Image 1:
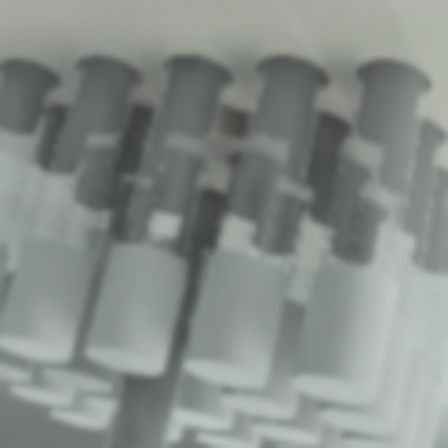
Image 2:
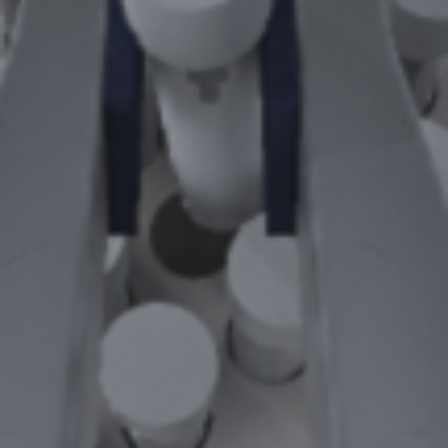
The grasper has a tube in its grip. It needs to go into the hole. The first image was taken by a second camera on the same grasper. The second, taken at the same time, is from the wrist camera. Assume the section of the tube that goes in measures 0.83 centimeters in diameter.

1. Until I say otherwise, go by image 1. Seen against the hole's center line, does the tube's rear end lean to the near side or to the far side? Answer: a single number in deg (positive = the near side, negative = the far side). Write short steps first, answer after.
If it were straight, the tube would be seen about 70° from end-on
It's seen about 70° from end-on
Its rear end leans 70 - 70 = 0°
Answer: 0
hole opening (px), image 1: [230, 122]
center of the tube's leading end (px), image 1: [180, 242]
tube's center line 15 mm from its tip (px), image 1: [159, 343]
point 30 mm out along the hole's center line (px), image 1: [184, 310]
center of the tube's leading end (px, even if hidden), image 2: [222, 189]
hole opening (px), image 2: [194, 234]
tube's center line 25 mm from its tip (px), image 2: [214, 128]
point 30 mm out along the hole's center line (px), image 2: [192, 171]
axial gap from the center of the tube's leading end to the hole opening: 20.4 mm
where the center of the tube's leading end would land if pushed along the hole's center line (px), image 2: [220, 230]
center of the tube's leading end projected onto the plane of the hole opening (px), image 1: [211, 116]
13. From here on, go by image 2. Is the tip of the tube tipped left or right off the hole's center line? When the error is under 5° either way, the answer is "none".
none
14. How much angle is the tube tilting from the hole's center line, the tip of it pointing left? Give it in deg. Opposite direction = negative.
-2
